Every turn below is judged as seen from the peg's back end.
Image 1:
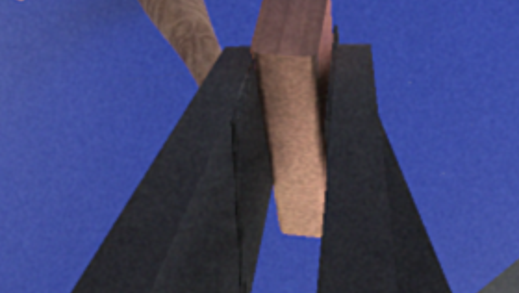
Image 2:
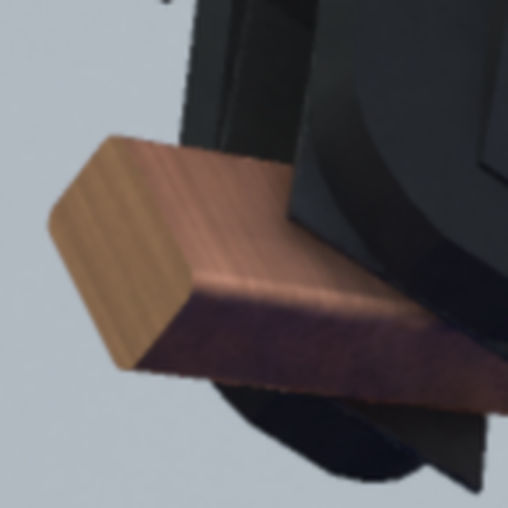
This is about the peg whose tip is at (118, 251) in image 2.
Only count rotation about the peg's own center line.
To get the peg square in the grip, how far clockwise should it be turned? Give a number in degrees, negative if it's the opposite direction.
-6.7

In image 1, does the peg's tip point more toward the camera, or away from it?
Away

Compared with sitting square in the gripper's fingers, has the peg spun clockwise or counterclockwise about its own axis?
Clockwise
